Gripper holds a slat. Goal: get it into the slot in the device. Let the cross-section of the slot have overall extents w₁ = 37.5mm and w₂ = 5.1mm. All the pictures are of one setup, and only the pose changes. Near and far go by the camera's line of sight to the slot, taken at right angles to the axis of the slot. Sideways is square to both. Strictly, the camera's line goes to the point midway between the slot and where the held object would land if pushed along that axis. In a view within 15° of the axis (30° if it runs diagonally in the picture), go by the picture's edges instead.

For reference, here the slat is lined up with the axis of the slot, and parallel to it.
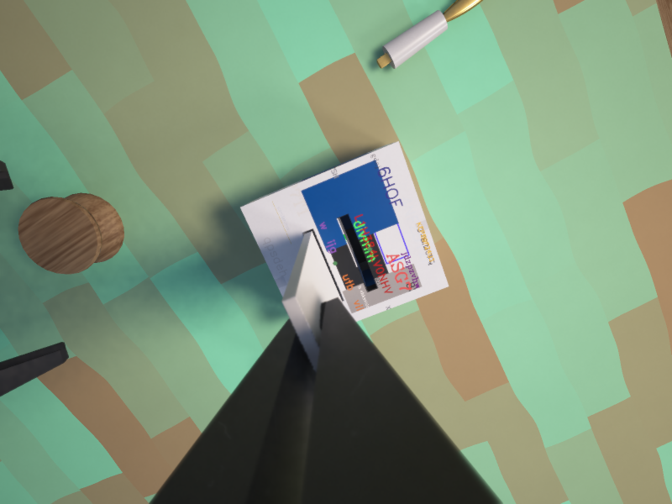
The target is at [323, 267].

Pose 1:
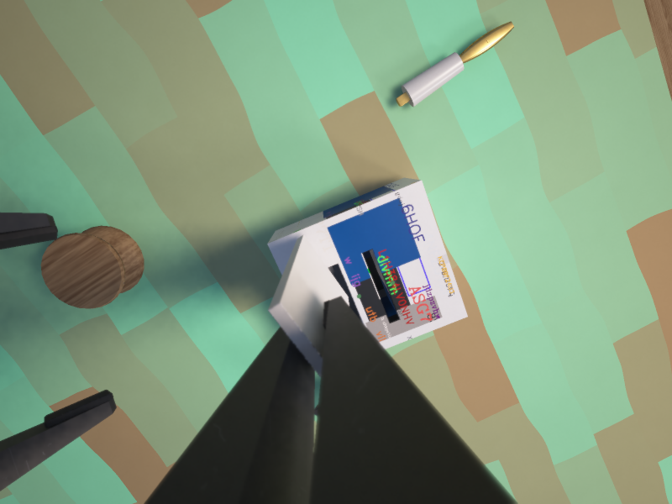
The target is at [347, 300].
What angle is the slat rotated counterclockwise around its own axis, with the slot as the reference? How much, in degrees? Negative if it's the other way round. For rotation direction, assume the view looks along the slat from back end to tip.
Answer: +11.9
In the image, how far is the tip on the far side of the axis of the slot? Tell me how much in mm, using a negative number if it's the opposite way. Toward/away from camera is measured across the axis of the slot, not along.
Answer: -17.8
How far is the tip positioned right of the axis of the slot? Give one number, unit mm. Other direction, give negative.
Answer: -9.0
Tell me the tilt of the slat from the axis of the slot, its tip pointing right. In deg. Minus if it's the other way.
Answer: +2.0
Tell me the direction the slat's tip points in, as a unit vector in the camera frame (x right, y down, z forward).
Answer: [-0.02, -0.25, 0.97]

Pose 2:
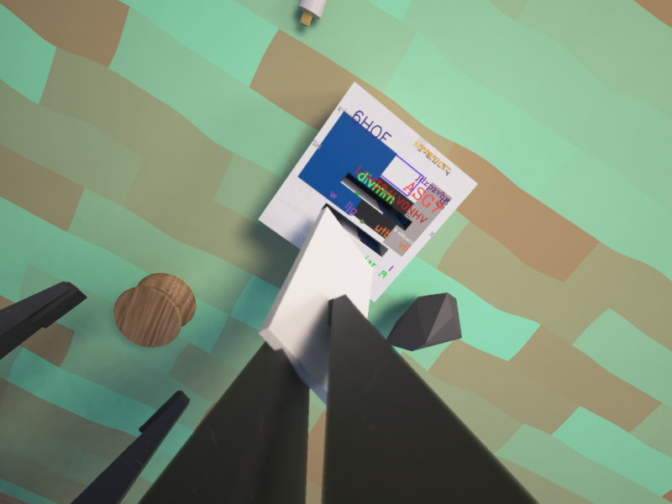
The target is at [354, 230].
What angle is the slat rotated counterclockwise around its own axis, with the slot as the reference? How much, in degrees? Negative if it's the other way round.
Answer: -18.2
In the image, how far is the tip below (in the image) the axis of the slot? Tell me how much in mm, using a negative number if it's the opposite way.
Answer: +1.5
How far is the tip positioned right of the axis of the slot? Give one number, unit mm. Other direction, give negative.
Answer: -3.2
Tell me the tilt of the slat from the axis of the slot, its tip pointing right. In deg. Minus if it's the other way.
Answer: +7.1
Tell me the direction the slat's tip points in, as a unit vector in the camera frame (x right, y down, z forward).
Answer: [0.15, -0.46, 0.87]

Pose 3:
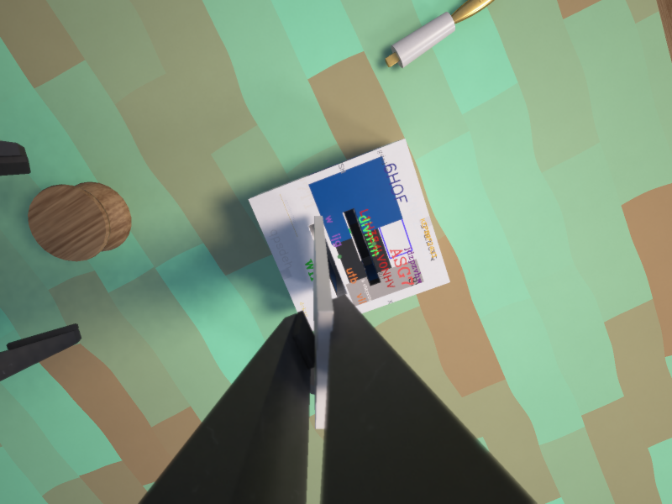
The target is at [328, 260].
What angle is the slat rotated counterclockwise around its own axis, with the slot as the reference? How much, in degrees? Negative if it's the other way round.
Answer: -22.5
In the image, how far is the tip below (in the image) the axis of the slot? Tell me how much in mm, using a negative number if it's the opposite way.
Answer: -4.7
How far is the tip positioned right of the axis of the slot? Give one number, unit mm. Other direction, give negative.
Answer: -4.8
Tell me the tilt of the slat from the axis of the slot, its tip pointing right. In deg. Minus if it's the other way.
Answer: -2.8
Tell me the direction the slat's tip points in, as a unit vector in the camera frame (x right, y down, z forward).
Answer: [-0.07, -0.37, 0.93]

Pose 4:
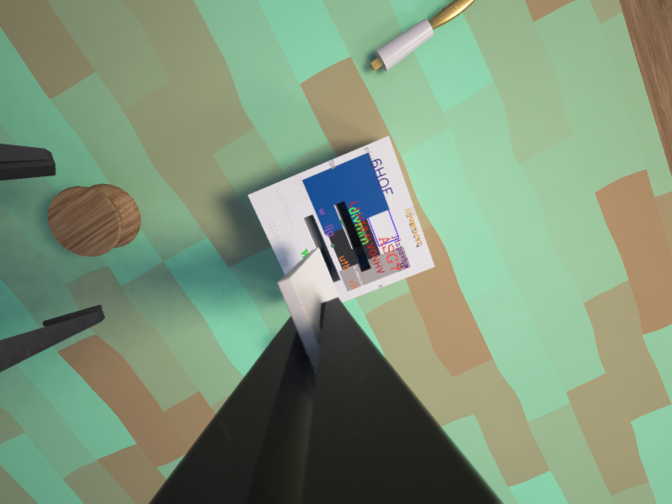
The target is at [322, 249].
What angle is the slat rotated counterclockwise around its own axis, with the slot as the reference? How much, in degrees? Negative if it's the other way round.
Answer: 0.0
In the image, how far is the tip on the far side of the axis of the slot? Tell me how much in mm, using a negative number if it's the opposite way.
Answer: +11.2
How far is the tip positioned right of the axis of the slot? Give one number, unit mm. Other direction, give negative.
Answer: +4.3
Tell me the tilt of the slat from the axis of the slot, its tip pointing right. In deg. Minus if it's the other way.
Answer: +3.4
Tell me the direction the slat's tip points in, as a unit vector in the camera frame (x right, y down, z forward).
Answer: [0.04, -0.10, 0.99]

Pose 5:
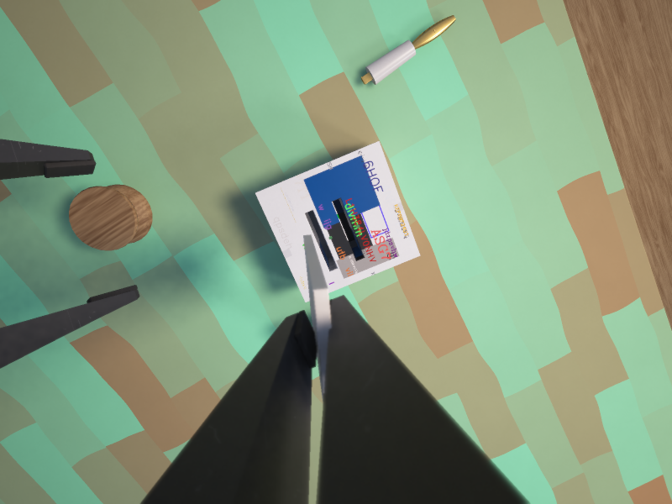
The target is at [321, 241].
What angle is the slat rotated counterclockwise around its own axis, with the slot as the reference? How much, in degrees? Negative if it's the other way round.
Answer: -17.8
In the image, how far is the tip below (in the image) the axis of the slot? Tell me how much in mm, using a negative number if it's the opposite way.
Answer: +5.7
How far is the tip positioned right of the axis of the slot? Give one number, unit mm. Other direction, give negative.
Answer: -6.0
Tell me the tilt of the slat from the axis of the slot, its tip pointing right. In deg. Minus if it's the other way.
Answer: -3.1
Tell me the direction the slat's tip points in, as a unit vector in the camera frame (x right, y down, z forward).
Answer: [-0.12, -0.21, 0.97]

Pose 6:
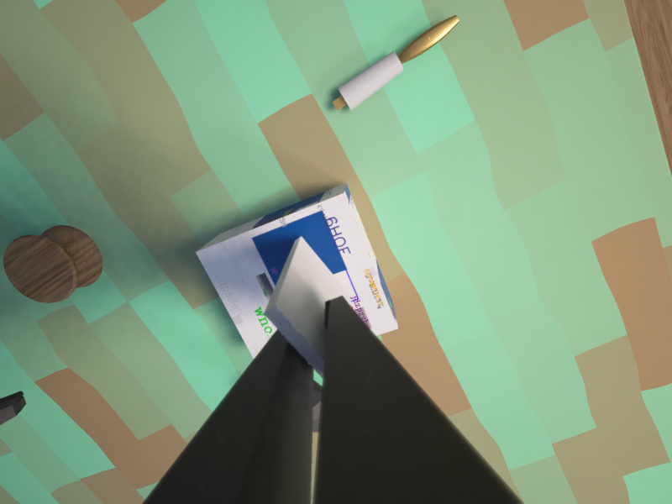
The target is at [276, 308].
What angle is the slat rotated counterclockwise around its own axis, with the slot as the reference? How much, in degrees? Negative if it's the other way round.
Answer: +16.1
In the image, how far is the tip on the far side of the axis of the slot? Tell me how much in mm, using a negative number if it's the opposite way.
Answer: -27.9
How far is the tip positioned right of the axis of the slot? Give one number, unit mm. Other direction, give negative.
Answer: +14.1
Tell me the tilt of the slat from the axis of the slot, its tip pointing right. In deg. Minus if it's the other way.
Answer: -2.4
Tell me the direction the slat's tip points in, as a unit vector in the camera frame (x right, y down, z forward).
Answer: [-0.02, -0.25, 0.97]

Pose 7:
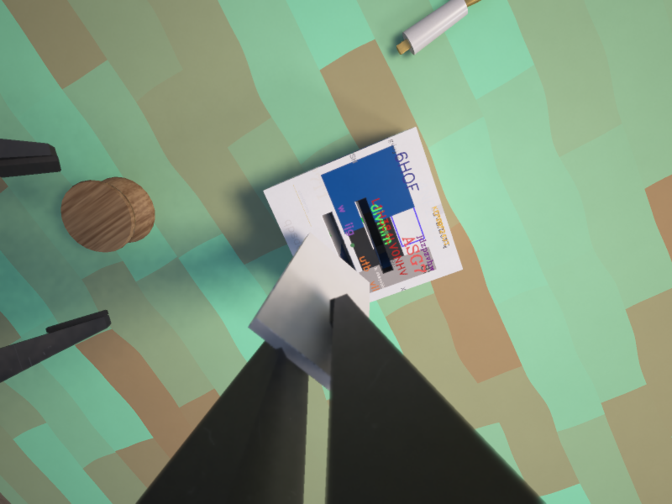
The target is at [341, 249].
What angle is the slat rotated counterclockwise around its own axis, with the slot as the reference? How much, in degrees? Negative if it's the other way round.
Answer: +27.0
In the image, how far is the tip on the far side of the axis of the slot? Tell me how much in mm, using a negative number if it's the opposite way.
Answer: +2.4
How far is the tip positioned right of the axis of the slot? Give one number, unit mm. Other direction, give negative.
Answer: -1.2
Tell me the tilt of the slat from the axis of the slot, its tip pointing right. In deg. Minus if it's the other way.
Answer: +3.0
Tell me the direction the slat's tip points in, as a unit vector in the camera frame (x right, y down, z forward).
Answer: [0.09, -0.31, 0.95]
